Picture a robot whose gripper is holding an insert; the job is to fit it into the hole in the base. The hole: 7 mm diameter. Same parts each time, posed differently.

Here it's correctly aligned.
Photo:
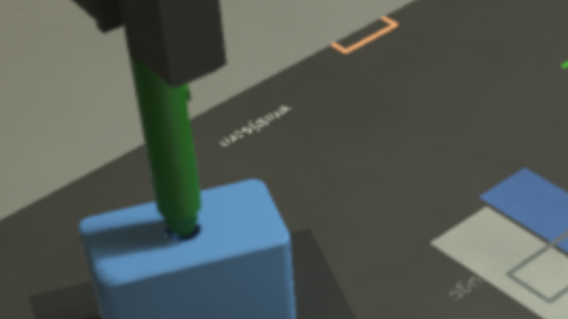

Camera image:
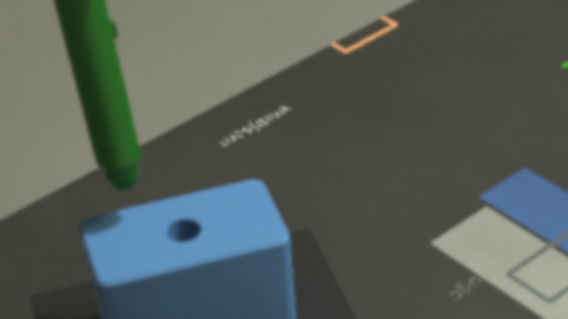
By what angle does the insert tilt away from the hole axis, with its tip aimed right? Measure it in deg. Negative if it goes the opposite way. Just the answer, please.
+2
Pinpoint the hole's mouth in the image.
(183, 229)
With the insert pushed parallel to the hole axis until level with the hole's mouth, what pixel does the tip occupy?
(131, 216)

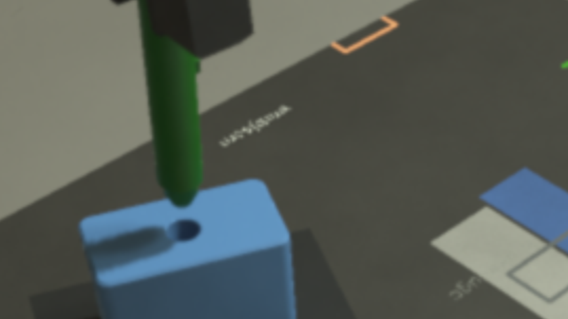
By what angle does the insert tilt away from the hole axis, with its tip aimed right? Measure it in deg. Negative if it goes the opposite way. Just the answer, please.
-3
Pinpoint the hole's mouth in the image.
(183, 229)
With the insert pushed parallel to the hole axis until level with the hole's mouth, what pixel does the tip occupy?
(187, 233)

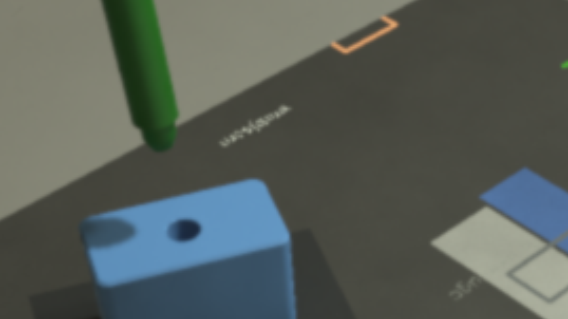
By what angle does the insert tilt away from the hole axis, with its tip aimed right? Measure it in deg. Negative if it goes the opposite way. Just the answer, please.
+3
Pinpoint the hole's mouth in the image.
(183, 229)
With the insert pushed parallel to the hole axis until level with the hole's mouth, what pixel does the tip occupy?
(175, 223)

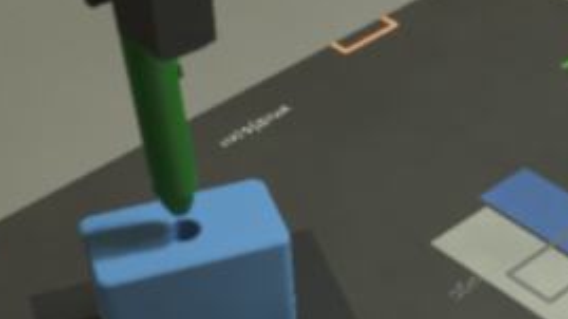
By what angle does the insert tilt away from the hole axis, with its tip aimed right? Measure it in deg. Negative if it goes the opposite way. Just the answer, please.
+2
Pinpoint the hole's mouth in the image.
(183, 229)
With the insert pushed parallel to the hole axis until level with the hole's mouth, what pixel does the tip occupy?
(182, 229)

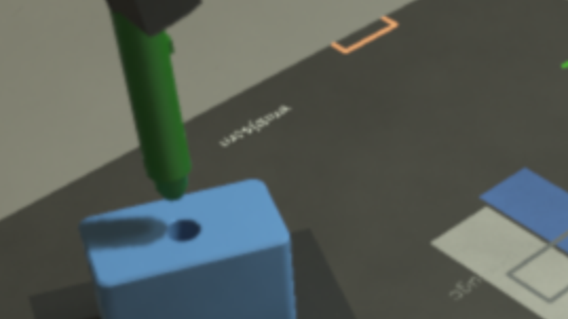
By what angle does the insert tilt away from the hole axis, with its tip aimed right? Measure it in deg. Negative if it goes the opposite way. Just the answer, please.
+2
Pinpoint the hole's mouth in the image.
(183, 229)
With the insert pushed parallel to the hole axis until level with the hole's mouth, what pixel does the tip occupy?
(178, 226)

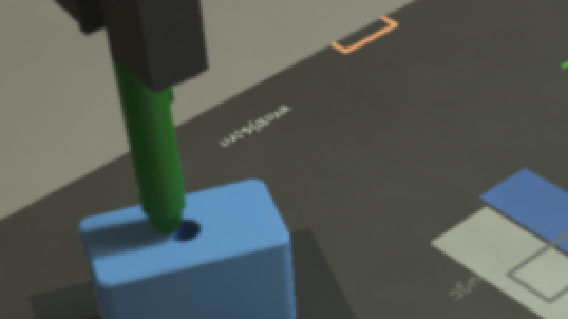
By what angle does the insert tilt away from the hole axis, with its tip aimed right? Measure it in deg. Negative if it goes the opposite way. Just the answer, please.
0
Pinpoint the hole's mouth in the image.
(183, 229)
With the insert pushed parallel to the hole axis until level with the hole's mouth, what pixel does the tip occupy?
(167, 228)

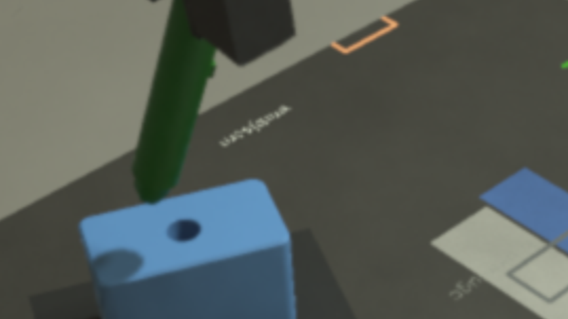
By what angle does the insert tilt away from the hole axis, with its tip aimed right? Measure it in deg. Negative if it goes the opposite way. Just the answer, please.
-19
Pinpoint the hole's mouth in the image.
(183, 229)
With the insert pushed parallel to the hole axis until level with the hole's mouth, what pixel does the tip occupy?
(159, 253)
